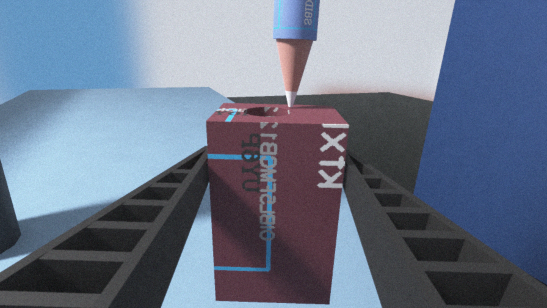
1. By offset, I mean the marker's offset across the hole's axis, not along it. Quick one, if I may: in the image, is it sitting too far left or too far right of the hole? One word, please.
right

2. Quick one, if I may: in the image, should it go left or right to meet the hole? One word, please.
left

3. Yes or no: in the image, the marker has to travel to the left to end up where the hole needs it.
Yes

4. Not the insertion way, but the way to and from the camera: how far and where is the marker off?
8.3 mm too far from the camera
